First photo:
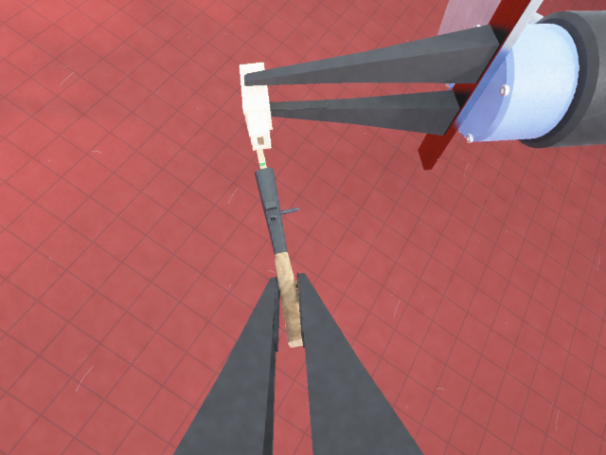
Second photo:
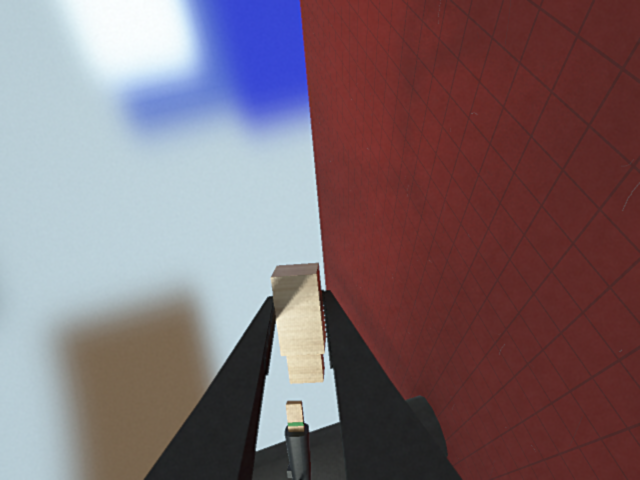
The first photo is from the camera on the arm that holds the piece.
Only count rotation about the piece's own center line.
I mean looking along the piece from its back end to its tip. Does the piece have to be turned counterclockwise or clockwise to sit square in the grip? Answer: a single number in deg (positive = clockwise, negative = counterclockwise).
0.0
